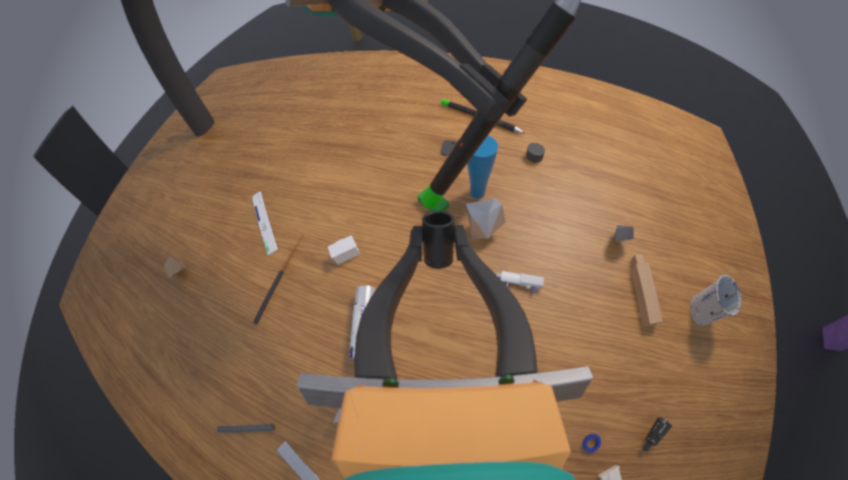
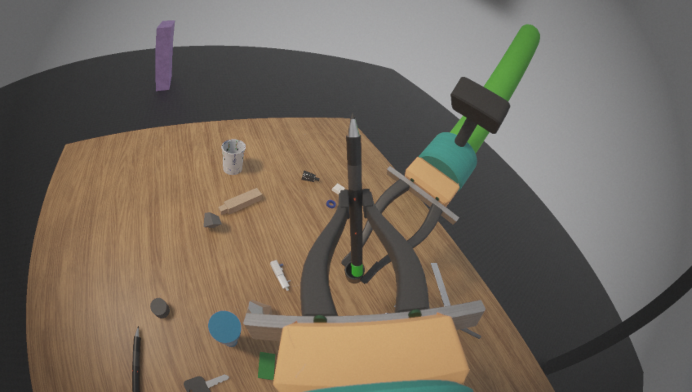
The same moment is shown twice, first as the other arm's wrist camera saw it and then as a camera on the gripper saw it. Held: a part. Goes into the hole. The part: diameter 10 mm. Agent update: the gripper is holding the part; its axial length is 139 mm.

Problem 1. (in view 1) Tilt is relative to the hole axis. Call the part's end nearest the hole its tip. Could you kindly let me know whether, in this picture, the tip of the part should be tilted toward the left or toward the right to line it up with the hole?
The tip should be tilted toward the right.

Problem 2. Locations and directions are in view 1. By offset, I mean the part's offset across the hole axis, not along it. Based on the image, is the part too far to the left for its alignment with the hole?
Yes

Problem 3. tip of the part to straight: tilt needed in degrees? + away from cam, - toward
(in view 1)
-26°

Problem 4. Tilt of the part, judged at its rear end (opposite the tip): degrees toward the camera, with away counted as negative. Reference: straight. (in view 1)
26°

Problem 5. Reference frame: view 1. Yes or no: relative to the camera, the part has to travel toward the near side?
Yes
